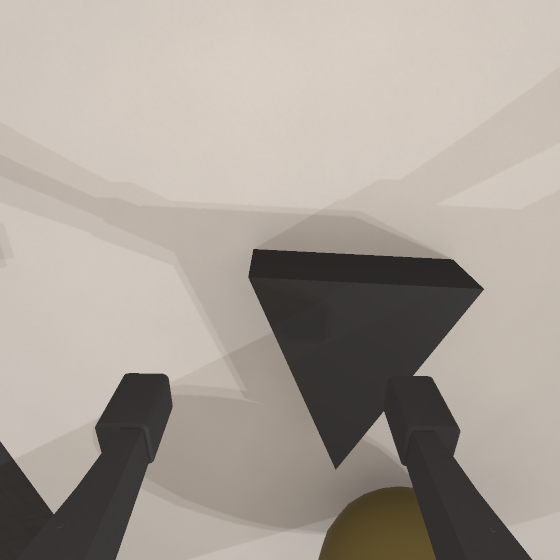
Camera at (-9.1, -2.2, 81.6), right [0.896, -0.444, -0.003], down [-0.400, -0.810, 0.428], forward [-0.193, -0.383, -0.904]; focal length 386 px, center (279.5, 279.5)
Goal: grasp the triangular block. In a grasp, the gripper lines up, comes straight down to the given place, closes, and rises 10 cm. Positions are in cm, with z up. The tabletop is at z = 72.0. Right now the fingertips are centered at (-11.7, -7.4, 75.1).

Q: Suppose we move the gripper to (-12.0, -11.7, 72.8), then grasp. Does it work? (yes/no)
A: yes

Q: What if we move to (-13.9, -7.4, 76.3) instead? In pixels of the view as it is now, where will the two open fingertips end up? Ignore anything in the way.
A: (63, 469) and (294, 471)

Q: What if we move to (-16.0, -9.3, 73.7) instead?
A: (95, 457) and (255, 459)

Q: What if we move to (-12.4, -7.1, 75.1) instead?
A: (135, 394) and (348, 396)
